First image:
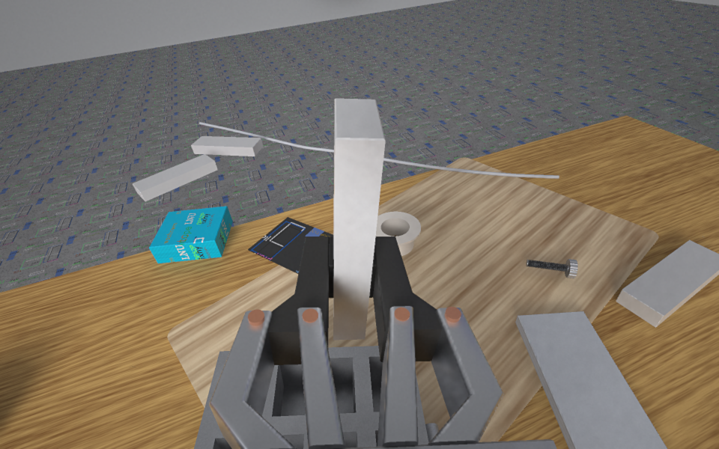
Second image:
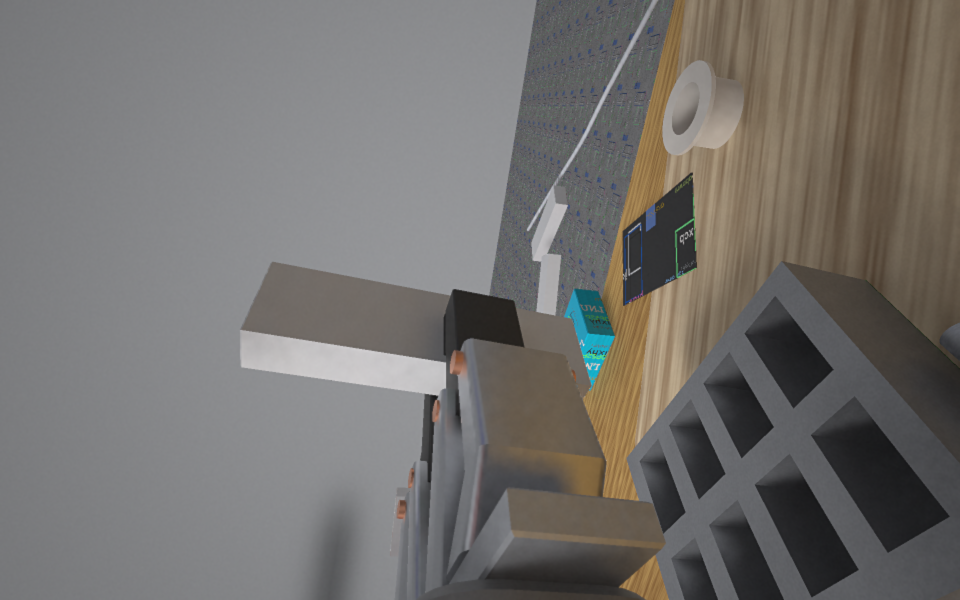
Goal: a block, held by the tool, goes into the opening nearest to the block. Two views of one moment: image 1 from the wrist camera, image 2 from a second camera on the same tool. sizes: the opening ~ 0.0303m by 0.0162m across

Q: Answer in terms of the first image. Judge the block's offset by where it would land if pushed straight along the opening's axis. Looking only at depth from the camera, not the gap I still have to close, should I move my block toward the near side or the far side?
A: Toward the near side.

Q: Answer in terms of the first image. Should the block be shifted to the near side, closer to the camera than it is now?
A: Yes

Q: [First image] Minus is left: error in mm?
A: 4.2 mm

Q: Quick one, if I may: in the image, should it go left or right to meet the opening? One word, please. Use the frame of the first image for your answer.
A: left
